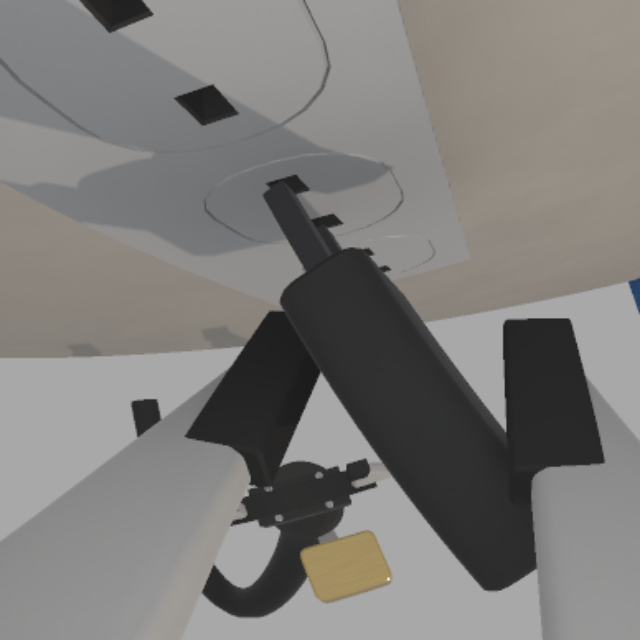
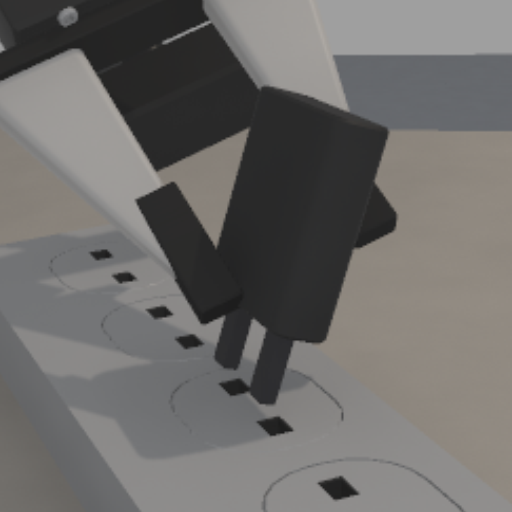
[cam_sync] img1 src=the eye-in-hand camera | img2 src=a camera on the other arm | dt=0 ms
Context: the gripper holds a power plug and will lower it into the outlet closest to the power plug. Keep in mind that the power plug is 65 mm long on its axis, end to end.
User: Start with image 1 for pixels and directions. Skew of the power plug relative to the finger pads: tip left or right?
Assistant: left

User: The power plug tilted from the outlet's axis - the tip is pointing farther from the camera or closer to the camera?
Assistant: farther

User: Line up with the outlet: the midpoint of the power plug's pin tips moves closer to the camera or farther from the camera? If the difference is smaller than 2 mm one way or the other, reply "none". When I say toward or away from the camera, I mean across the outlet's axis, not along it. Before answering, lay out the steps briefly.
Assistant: Image 1: tip at (300, 214), outlet at (309, 206)
Image 2: tip at (242, 382), outlet at (254, 405)
Let g be the gap along the axis, d the offset away from image 1's camera, and s the offset to the right in image 1
s ≈ -1.9 mm
In image 1 it looks 1.2 mm out along the axis: 0.93 g + 0.36 d = 1.2
In image 2 it looks 5.6 mm out along the axis: 0.89 g - 0.45 d + 0.05 s = 5.6
Solving: g = 3.5 mm, d = -5.7 mm
Answer: farther

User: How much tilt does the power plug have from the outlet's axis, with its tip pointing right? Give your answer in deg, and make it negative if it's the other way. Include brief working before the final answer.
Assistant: Tip at (300, 214)
50 mm back along its center line: (467, 459)
If it were straight, that would be at (366, 500)
The difference has a component of 105.4 px right
At about 6.33 px/mm, that's 105.4 / 6.33 = 16.7 mm
Its tail end leans asin(16.7 / 50) = 20° that way, so its tip points left
Answer: -20
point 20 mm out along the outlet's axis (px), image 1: (329, 309)
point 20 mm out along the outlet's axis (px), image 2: (250, 325)
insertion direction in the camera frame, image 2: [0.07, 0.91, 0.41]
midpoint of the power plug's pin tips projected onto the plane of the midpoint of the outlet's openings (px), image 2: (243, 395)
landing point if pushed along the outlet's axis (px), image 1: (297, 196)
